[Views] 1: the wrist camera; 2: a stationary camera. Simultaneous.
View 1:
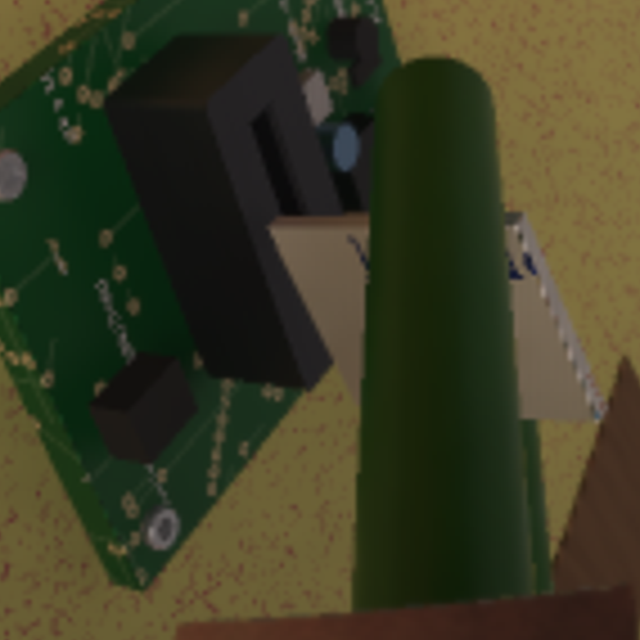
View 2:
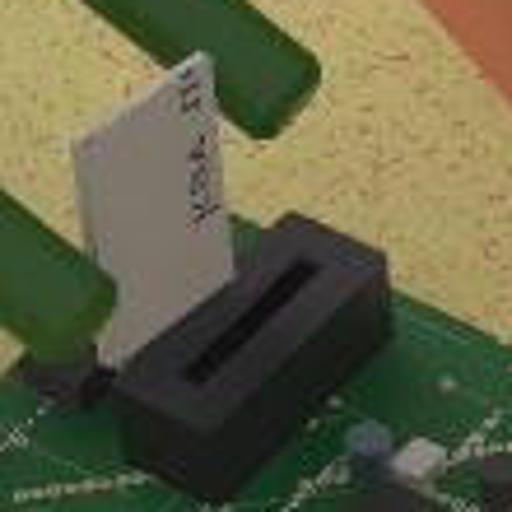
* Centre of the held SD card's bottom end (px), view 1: (316, 313)
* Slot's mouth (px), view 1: (296, 216)
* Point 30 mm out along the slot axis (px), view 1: (546, 230)
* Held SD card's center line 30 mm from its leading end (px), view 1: (546, 320)
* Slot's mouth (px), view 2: (250, 318)
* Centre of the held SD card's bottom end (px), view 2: (168, 320)
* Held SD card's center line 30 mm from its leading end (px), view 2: (142, 110)
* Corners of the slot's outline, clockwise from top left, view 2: (178, 372), (300, 255), (321, 265), (199, 383)
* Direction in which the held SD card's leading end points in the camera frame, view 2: [-0.01, 0.75, 0.66]
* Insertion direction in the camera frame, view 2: [-0.03, 0.62, 0.78]
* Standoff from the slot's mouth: 3 mm
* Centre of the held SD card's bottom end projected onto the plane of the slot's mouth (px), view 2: (171, 339)
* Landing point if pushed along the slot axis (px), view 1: (291, 310)
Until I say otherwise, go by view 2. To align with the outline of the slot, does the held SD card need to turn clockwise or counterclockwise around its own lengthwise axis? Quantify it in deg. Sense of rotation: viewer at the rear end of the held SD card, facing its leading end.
0 degrees
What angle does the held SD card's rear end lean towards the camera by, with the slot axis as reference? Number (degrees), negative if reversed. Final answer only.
-10
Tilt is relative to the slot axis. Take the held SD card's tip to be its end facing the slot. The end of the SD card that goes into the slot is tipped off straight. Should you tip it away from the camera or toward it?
away
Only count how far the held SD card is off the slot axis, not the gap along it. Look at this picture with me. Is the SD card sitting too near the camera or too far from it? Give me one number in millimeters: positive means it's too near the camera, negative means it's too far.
+2 mm
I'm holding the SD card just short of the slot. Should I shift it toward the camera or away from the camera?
I should shift it away from the camera.
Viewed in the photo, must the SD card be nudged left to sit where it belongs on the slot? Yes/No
No
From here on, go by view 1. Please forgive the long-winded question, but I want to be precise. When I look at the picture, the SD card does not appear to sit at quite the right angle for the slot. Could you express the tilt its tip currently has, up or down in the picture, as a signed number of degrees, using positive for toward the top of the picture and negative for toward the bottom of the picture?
-3°
